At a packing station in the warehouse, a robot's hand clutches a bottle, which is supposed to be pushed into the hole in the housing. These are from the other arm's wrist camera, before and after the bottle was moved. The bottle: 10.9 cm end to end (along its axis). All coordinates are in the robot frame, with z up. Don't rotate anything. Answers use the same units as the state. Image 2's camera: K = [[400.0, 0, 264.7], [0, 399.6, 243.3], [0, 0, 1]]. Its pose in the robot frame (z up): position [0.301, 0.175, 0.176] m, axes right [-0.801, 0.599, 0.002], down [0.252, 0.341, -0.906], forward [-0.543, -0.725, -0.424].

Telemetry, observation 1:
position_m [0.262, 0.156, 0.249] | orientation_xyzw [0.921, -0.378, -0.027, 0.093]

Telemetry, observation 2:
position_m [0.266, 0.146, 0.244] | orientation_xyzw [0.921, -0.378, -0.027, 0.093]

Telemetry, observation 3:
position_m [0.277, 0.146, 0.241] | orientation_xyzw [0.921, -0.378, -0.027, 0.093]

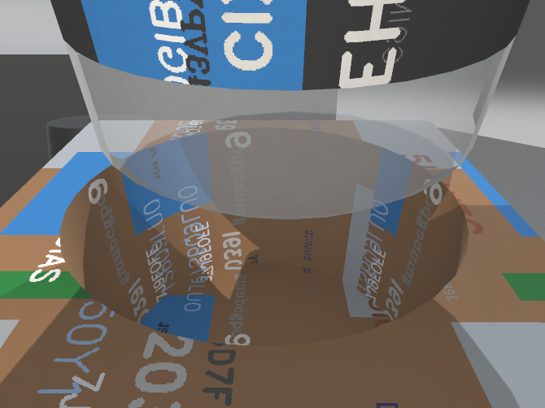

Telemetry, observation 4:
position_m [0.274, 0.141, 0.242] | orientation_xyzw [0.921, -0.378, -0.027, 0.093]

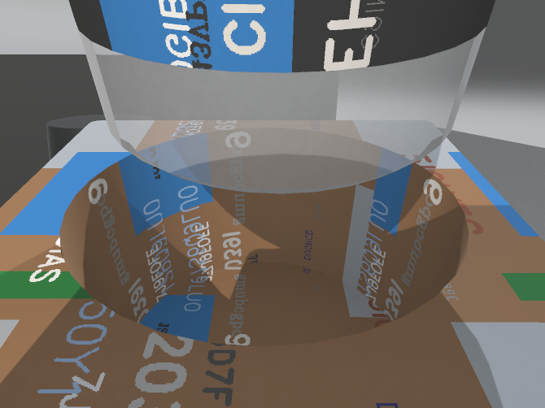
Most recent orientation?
[0.921, -0.378, -0.027, 0.093]

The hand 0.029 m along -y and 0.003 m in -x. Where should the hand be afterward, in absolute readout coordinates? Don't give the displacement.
[0.271, 0.112, 0.242]
